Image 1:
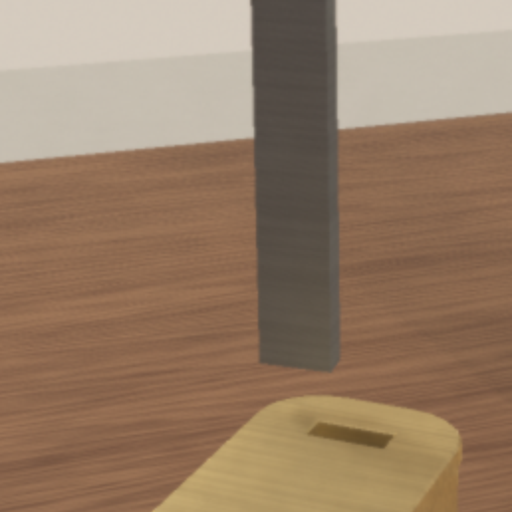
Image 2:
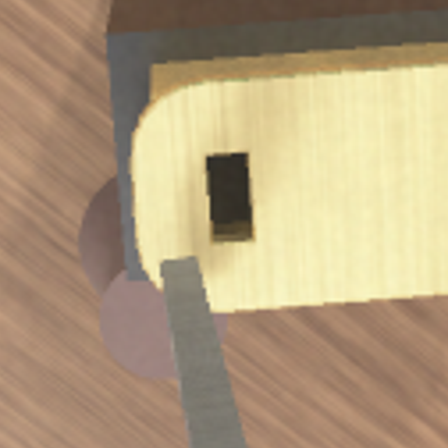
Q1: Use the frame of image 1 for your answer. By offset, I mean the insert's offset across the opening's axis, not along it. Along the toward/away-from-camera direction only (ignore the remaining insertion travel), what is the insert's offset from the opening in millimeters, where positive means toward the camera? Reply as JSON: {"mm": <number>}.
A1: {"mm": -10.5}
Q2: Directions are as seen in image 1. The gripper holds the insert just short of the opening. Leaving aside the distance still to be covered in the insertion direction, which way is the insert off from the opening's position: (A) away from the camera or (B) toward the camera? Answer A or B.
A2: A
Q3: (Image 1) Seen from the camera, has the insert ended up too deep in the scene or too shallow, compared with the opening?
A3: Too deep
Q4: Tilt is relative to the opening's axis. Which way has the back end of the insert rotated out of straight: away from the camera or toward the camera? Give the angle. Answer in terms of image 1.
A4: Toward the camera, 3°
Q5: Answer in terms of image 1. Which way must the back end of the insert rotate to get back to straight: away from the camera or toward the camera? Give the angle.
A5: Away from the camera, 3°
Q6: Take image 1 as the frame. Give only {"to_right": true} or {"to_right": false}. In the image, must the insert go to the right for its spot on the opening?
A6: {"to_right": true}
